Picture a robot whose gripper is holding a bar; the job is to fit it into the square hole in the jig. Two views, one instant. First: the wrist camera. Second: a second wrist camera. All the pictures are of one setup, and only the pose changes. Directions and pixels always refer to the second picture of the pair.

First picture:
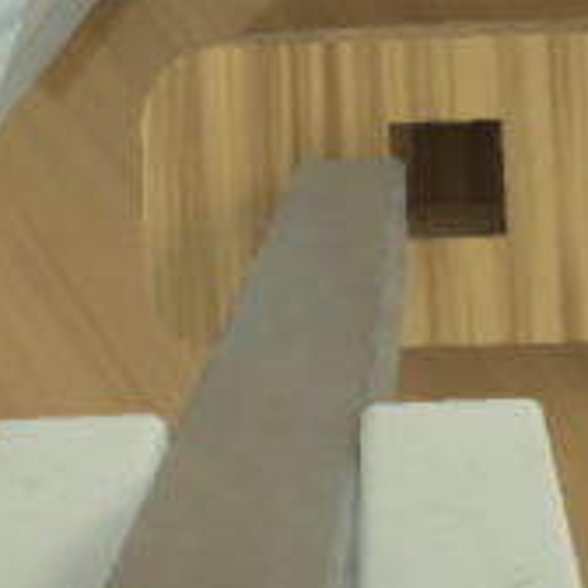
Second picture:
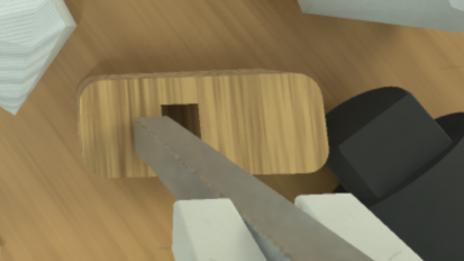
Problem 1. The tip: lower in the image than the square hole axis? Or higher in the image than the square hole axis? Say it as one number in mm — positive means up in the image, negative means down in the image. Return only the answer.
-3.0
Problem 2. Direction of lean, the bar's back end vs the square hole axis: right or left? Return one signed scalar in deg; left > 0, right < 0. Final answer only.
-4
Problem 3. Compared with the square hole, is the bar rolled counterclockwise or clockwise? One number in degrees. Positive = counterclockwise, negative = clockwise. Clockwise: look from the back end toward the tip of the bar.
0
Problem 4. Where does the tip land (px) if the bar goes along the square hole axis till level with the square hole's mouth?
(150, 133)

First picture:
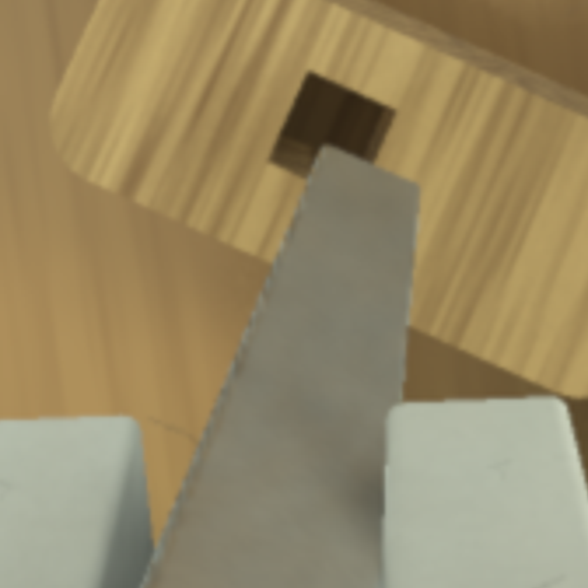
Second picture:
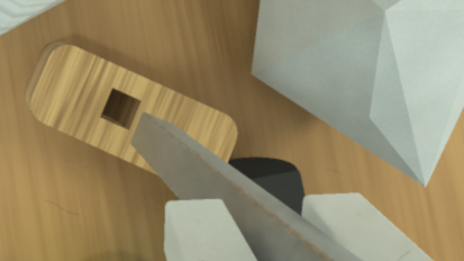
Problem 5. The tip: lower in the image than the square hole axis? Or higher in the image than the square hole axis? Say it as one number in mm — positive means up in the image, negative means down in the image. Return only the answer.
-2.9
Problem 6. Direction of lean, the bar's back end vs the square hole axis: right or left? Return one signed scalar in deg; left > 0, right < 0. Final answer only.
3
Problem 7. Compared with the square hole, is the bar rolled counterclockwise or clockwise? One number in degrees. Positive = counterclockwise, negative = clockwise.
1
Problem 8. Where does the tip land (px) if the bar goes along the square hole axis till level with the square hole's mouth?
(127, 117)

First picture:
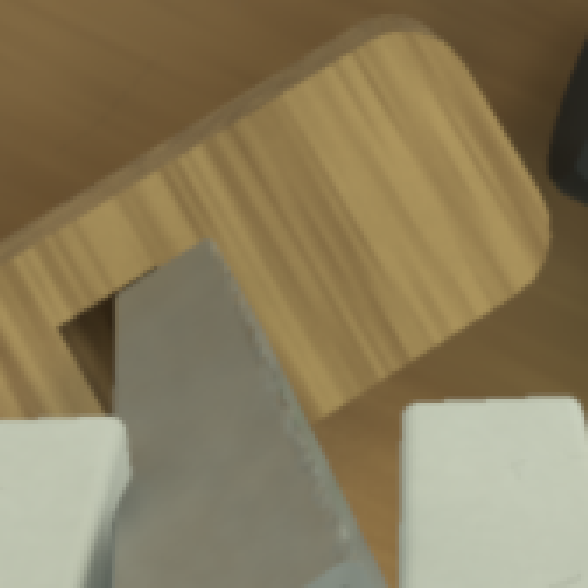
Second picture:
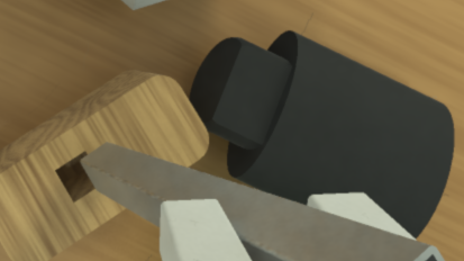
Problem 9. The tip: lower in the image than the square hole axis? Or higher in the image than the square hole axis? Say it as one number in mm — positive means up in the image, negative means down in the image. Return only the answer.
4.1
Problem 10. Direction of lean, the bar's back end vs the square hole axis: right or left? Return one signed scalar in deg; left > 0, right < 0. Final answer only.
-6
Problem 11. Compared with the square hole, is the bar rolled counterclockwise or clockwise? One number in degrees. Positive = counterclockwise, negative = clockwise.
-1
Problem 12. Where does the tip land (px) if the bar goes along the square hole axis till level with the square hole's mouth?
(97, 161)

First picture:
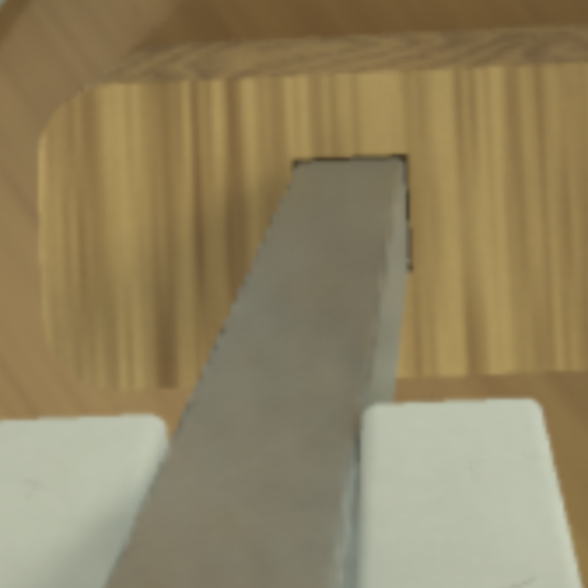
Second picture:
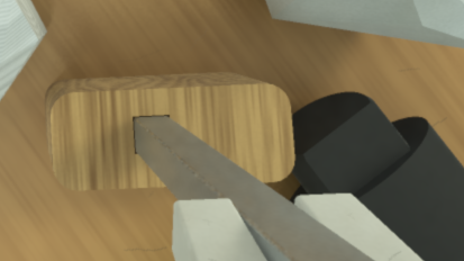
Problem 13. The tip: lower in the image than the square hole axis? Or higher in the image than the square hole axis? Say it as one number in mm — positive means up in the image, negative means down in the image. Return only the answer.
0.0
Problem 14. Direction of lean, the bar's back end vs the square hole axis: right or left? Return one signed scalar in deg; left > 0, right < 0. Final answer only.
0
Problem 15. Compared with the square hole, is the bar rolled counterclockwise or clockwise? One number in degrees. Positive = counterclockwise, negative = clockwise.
0
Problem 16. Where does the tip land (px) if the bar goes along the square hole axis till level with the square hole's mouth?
(152, 134)
